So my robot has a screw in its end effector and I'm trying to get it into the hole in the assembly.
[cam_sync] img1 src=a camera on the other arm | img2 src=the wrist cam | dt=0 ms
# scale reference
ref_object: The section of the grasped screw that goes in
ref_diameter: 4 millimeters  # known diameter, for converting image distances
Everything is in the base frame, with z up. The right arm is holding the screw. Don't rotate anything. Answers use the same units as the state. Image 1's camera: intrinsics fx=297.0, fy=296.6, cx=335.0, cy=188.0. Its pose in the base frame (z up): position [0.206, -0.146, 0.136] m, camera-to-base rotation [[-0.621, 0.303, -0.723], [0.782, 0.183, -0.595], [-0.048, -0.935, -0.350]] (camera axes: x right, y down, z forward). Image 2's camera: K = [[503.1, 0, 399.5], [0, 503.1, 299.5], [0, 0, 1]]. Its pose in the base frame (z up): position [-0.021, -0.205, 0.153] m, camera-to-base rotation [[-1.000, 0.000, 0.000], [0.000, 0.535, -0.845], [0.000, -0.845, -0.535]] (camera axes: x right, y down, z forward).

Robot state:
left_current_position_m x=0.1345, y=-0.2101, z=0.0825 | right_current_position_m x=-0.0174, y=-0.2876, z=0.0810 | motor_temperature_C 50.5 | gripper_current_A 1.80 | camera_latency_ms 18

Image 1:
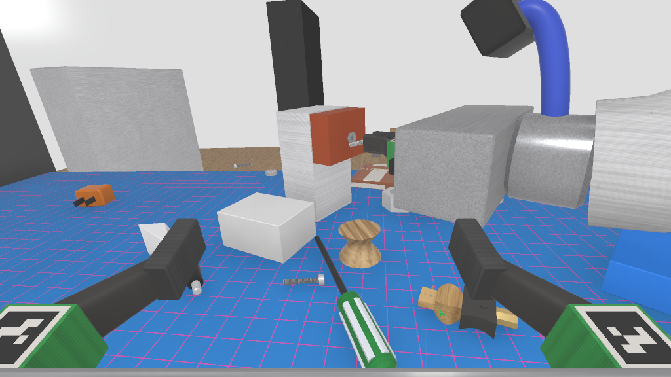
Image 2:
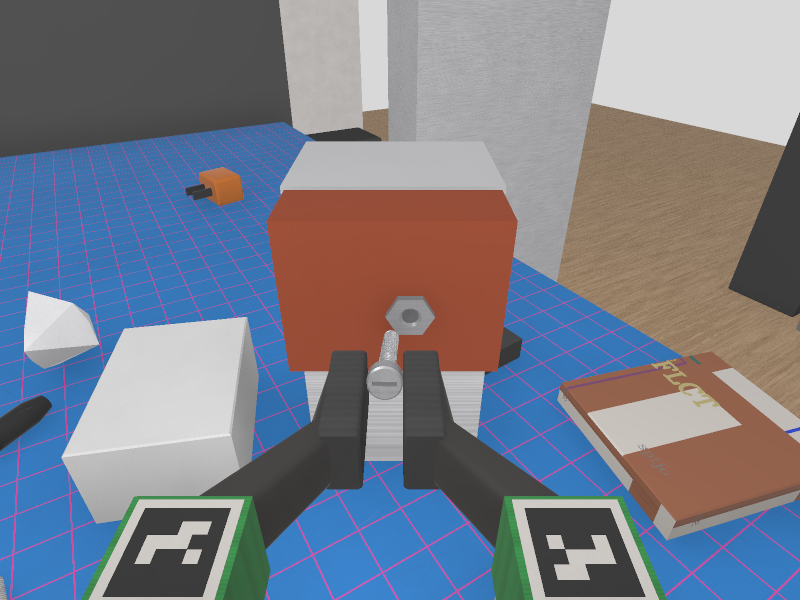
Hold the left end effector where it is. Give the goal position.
x=0.1345, y=-0.2101, z=0.0825
